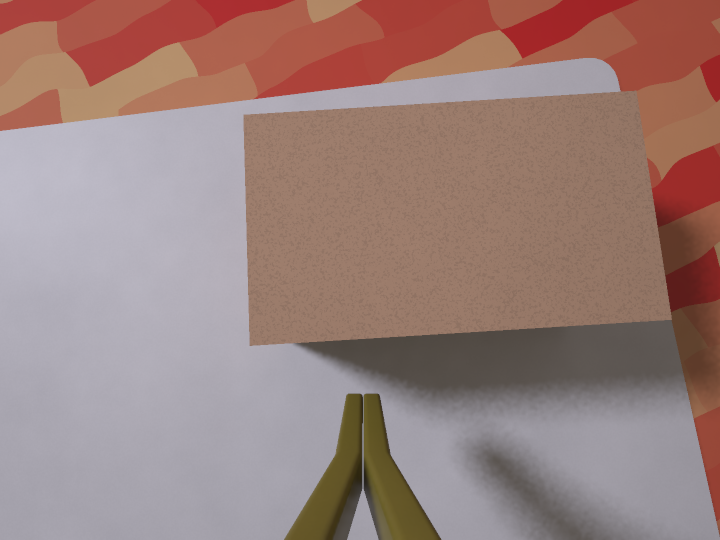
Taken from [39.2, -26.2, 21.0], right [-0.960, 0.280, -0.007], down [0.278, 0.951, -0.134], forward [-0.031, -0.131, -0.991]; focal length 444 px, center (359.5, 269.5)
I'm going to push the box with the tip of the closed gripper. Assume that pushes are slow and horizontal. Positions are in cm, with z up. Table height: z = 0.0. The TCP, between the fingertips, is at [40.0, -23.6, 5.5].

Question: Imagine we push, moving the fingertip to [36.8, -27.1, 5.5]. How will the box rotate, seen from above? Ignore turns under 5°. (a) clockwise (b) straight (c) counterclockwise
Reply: b

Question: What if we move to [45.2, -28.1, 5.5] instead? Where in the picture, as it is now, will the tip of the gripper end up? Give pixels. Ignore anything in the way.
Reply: [181, 326]

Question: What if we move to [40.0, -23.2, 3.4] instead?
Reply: [364, 411]

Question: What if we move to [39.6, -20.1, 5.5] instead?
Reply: [404, 511]

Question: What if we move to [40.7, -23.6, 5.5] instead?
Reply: [341, 417]

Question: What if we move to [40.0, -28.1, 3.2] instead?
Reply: [331, 290]

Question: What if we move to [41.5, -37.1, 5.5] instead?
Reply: [222, 68]

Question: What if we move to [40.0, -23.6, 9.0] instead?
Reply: [363, 435]

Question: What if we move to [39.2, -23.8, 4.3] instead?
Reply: [381, 393]
